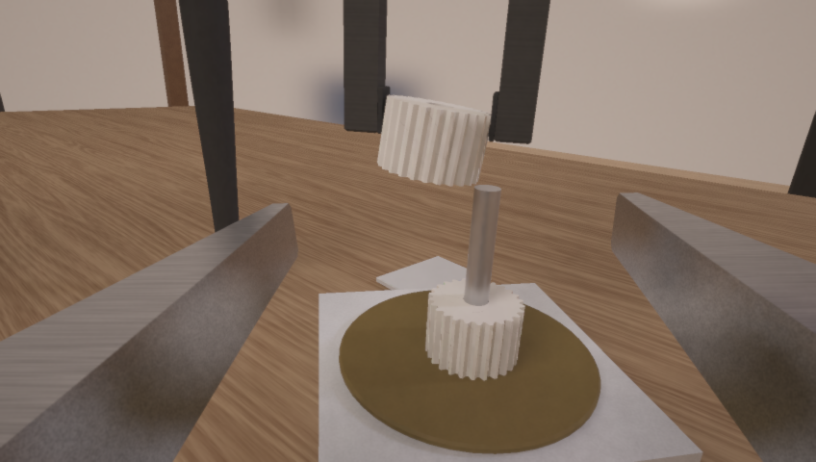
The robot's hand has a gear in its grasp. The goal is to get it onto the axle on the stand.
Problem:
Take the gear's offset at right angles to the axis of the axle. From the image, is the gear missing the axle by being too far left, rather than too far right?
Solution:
Yes
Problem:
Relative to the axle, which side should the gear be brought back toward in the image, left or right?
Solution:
Right
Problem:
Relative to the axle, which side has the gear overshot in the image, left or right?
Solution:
Left
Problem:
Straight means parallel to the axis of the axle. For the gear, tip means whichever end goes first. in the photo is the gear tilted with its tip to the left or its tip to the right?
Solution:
left
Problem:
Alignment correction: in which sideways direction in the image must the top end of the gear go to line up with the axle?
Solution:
Left
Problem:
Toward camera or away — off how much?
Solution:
2.7 mm away from the camera.
